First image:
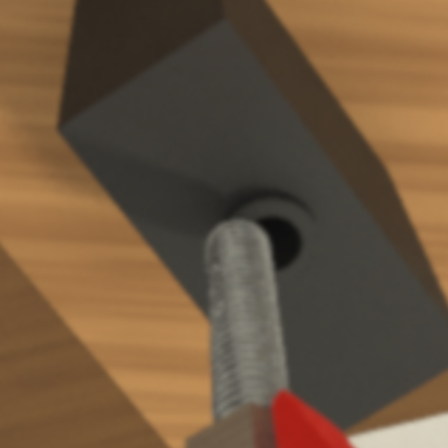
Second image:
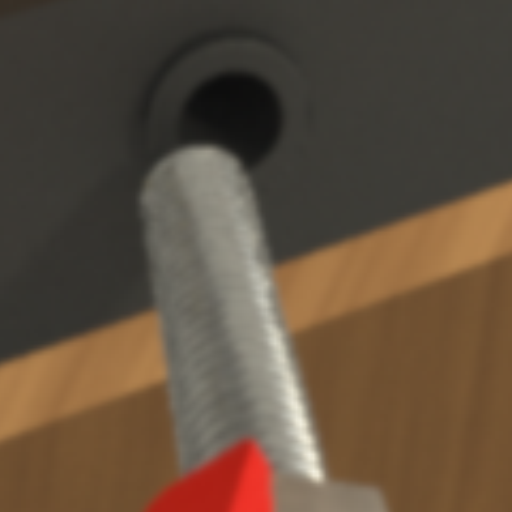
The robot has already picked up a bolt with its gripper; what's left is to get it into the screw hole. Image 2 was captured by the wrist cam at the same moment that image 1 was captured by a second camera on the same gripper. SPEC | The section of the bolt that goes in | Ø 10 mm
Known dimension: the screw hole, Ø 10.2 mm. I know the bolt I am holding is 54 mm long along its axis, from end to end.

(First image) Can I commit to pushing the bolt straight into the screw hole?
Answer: Not yet. Swing the bolt's back end 3° right and 2° farther from the camera, pivoting on its tip. Move the bolt 5.2 mm right and 3.1 mm farther from the camera. Then slide it straight in.
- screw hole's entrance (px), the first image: [270, 244]
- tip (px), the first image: [238, 247]
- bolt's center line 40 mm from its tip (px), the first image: [253, 439]
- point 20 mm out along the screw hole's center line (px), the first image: [289, 327]
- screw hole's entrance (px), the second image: [231, 123]
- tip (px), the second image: [194, 195]
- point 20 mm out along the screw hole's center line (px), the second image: [276, 240]
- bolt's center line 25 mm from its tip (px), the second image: [234, 382]
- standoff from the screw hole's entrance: 3.7 mm
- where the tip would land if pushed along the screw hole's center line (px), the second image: [188, 174]
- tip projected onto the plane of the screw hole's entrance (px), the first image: [235, 233]
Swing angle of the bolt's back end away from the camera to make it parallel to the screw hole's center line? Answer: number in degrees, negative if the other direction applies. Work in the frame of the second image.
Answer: -1
